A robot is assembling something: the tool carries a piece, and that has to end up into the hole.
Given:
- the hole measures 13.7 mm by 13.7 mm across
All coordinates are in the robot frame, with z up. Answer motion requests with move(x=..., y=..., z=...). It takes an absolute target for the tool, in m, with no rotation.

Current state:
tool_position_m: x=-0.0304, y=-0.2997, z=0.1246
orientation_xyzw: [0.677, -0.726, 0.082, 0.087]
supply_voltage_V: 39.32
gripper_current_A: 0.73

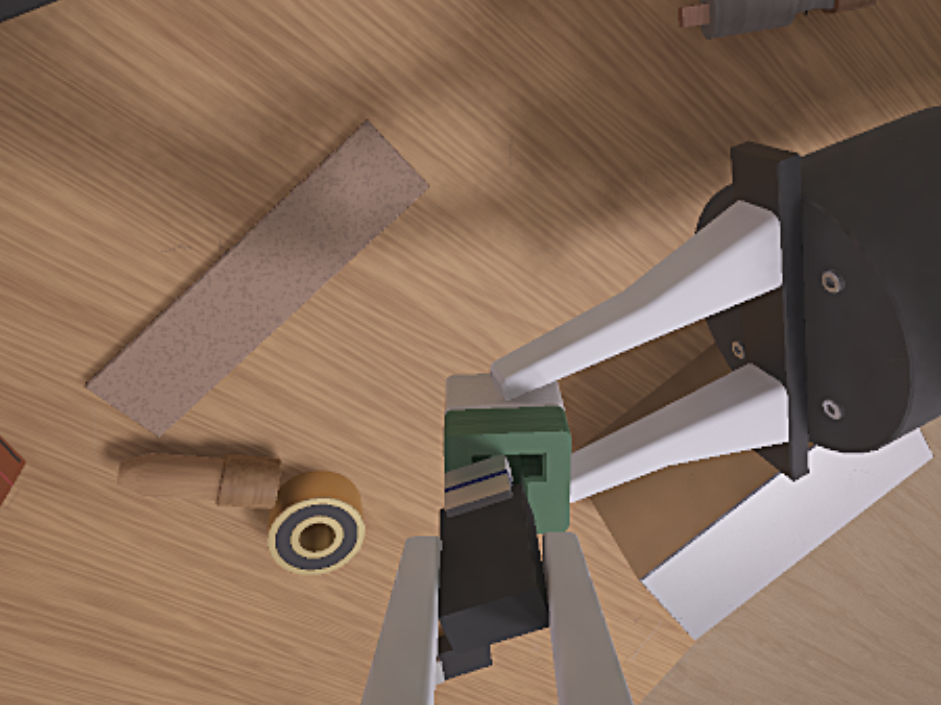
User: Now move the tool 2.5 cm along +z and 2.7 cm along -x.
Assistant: move(x=-0.0574, y=-0.2997, z=0.1496)
